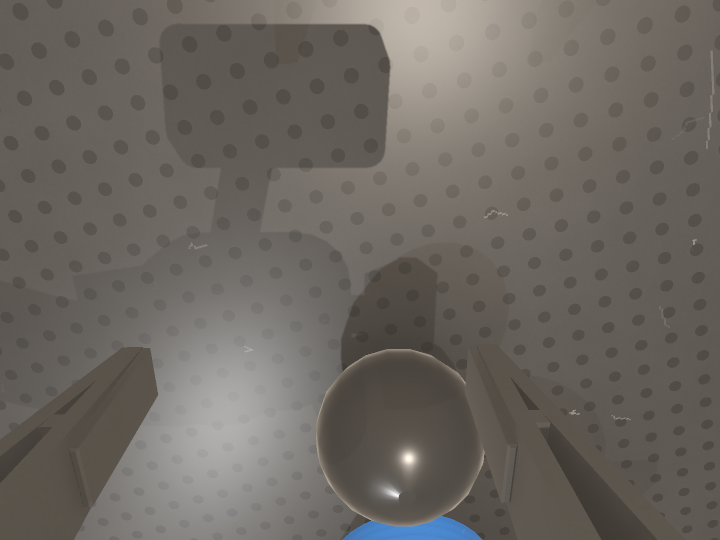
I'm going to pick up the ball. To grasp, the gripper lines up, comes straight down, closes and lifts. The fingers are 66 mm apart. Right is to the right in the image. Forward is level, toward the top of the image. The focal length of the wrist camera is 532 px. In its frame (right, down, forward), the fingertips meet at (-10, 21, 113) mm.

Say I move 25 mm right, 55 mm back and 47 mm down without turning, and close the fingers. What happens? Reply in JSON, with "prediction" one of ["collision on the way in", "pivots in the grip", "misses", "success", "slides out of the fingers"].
{"prediction": "success"}

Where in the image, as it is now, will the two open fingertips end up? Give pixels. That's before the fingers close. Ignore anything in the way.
(304, 437) and (503, 435)

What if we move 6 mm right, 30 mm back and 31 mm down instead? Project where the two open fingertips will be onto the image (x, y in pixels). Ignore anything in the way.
(227, 401) and (457, 399)

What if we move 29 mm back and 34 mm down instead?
(209, 391) and (436, 389)

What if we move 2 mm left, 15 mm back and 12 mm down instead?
(171, 396) and (442, 394)

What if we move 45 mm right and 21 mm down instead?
(365, 324) and (629, 322)
